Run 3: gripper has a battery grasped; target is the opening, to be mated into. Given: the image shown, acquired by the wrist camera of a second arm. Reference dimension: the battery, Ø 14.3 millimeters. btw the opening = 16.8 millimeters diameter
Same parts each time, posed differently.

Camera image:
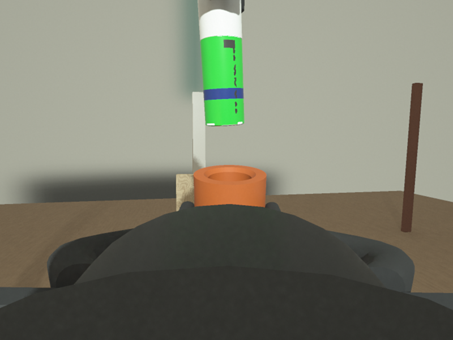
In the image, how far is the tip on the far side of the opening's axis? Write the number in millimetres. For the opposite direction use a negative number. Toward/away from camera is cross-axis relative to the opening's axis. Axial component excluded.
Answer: -0.2
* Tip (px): [224, 124]
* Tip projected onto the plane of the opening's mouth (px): [224, 173]

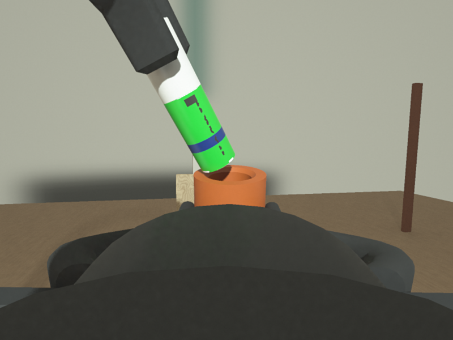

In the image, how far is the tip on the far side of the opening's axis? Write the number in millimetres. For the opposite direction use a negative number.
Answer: 0.3
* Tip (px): [218, 162]
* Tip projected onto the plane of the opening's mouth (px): [218, 173]

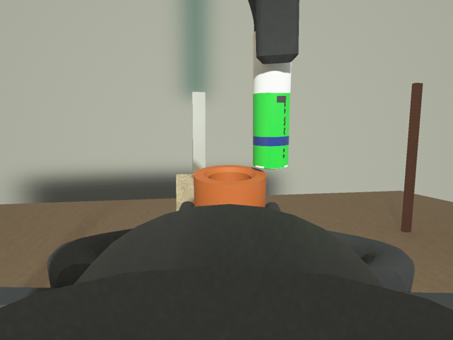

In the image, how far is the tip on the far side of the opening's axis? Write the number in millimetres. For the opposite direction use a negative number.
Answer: 7.9
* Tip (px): [270, 165]
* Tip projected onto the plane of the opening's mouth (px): [270, 169]

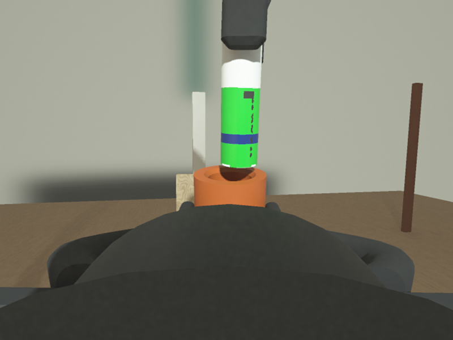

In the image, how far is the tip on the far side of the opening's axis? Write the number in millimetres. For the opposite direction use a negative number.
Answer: 2.1
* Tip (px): [238, 164]
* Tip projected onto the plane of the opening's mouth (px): [238, 172]

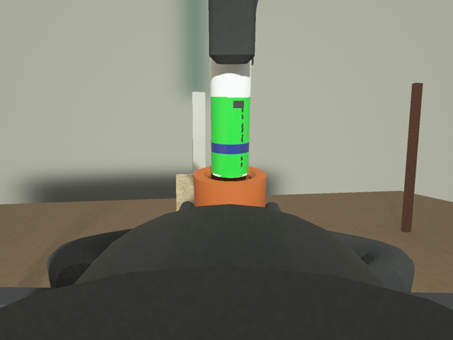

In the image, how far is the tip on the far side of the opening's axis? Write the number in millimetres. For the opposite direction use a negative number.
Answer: 0.0
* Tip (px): [229, 173]
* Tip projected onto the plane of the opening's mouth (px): [229, 173]

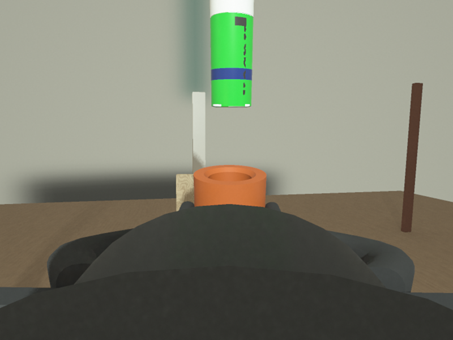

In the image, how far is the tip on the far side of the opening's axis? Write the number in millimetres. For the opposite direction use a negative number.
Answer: -0.9
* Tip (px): [231, 106]
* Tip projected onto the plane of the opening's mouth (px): [230, 174]
